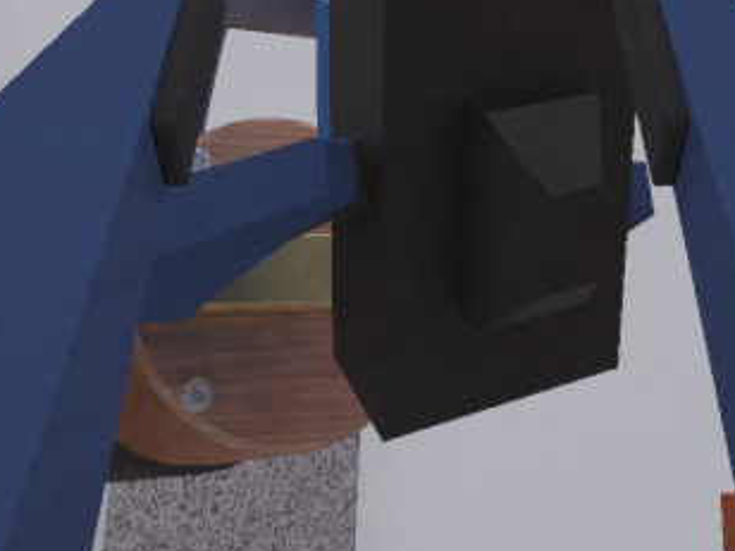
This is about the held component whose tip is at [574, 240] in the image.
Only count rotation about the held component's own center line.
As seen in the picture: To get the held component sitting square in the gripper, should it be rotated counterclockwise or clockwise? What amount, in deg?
clockwise, 13.7°
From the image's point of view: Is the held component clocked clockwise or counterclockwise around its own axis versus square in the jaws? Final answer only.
counterclockwise
